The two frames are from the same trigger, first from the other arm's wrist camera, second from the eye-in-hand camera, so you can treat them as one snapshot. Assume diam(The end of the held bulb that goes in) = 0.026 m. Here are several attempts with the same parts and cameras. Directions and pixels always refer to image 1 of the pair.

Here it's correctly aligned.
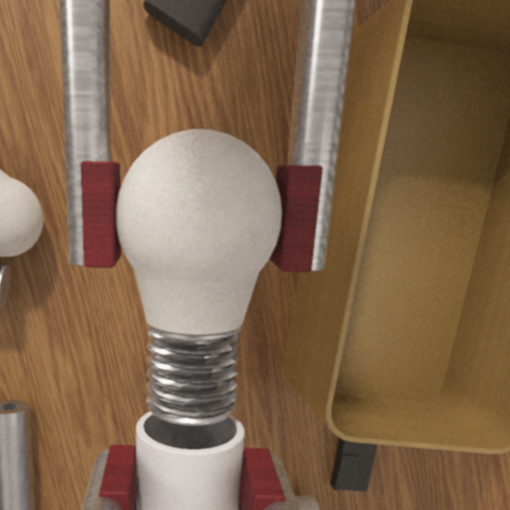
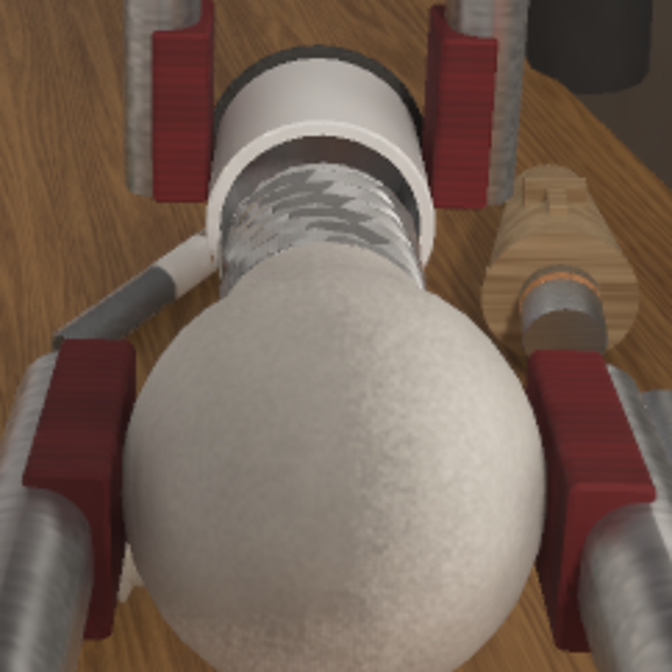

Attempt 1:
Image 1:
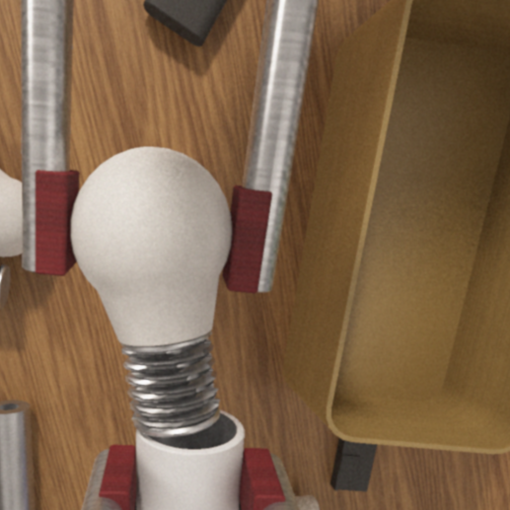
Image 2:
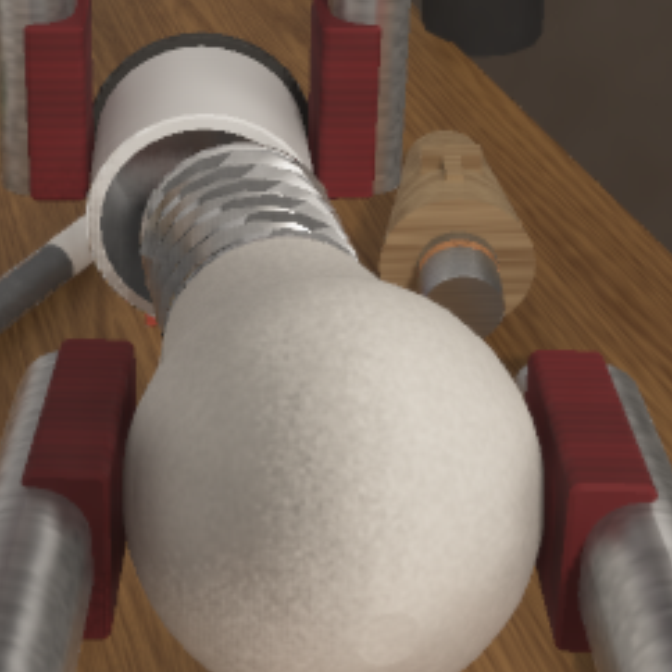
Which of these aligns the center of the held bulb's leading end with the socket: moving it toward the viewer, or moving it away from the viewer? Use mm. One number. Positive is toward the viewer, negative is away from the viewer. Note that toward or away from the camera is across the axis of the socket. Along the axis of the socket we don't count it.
-1.2
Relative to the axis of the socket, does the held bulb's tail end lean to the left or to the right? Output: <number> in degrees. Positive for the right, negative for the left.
-9
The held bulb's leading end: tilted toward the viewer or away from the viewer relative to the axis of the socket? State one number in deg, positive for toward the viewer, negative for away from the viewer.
3
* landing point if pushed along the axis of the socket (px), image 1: (176, 427)
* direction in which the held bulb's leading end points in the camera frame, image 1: [0.13, 0.96, 0.26]

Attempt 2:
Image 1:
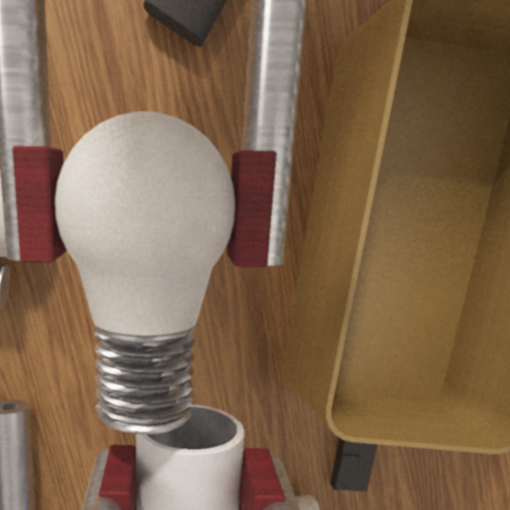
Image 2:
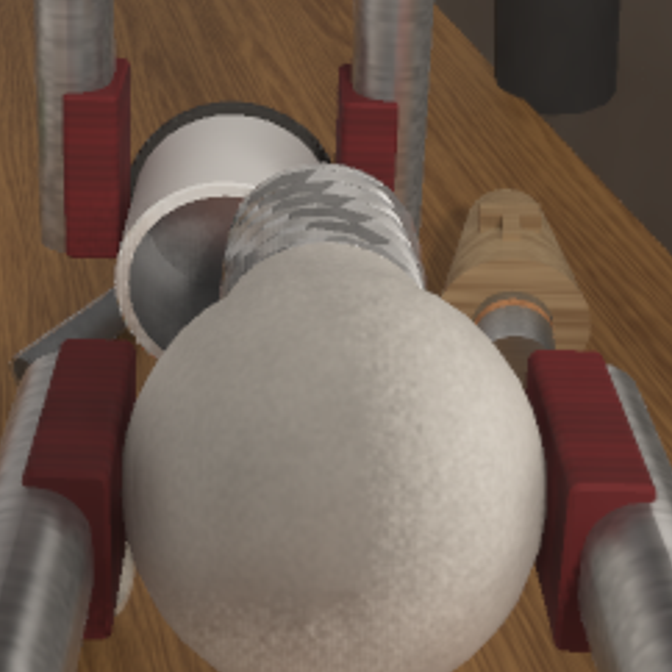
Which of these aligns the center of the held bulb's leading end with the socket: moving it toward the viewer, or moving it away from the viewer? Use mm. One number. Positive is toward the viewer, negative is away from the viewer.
-10.4
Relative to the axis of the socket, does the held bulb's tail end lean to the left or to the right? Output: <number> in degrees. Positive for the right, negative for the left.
0
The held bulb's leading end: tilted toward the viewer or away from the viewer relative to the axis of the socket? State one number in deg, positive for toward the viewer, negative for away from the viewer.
0
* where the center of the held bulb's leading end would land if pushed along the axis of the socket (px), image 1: (144, 442)
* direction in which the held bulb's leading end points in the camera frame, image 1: [-0.02, 0.95, 0.32]

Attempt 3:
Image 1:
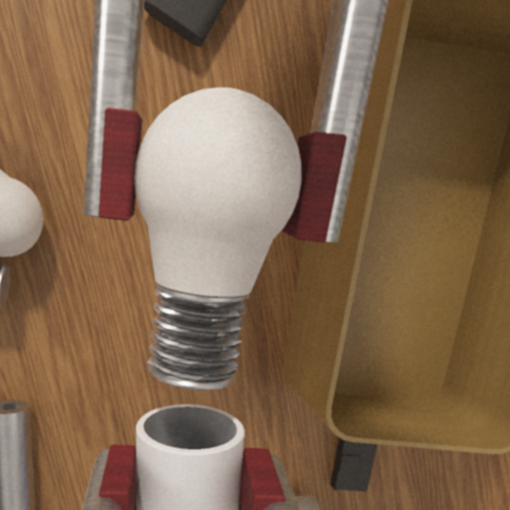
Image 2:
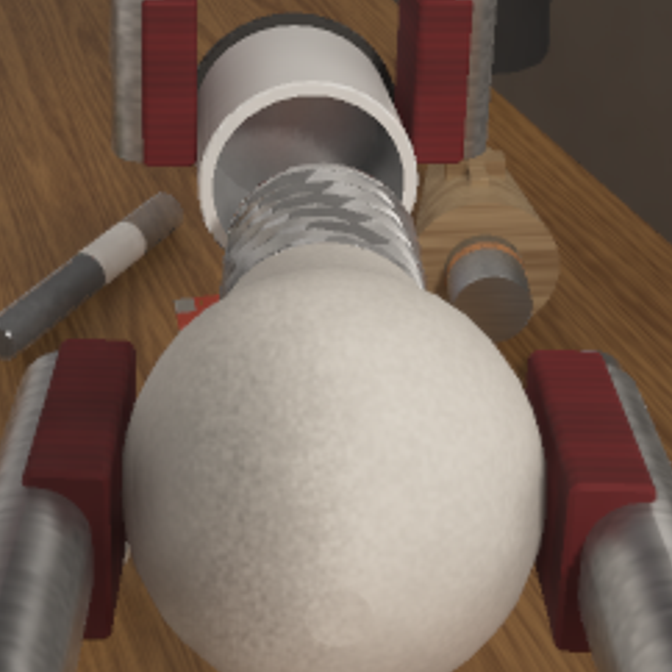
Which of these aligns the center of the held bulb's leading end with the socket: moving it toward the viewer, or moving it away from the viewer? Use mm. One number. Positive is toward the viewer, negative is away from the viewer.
2.3
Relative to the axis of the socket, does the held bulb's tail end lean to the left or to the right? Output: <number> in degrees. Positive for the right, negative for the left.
5
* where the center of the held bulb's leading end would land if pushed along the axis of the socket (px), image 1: (189, 422)
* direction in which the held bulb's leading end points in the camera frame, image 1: [-0.11, 0.94, 0.32]
